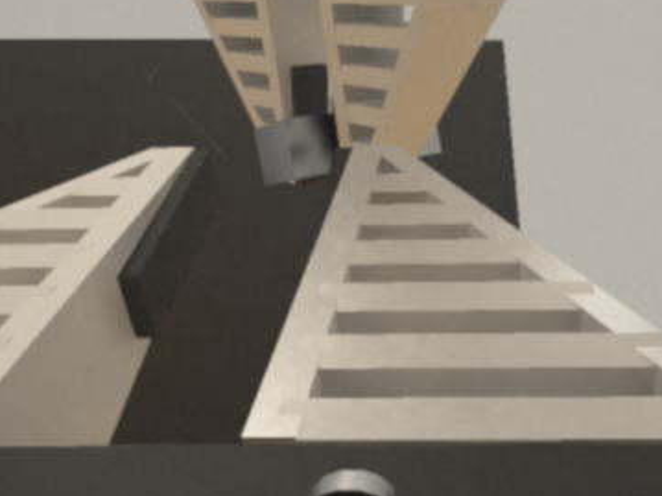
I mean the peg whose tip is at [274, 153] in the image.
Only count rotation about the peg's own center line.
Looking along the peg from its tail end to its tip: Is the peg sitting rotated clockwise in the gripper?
yes
